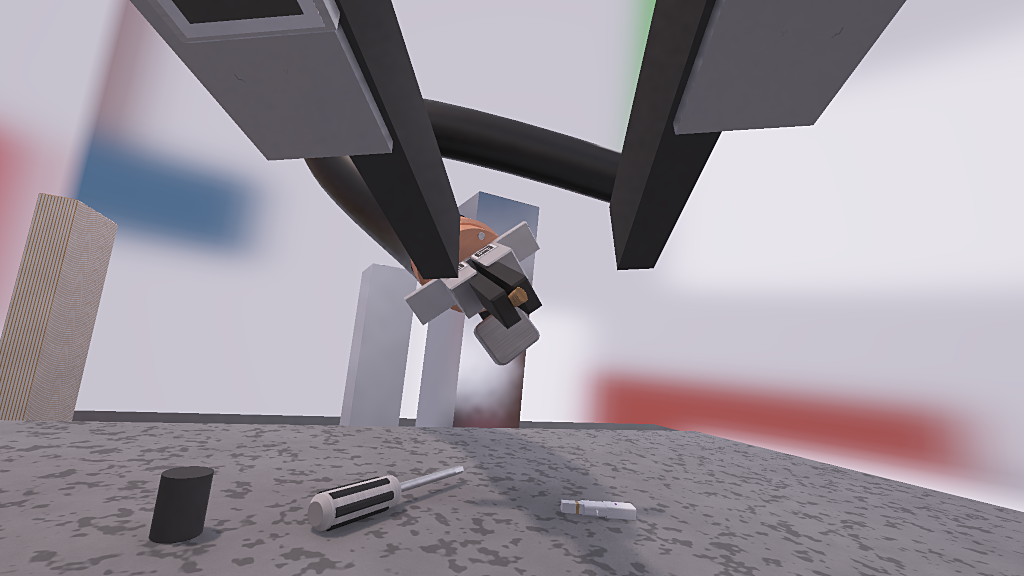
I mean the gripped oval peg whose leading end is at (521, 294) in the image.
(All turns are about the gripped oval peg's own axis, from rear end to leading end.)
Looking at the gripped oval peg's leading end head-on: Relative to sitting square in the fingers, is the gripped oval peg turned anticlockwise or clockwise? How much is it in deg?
2° anticlockwise
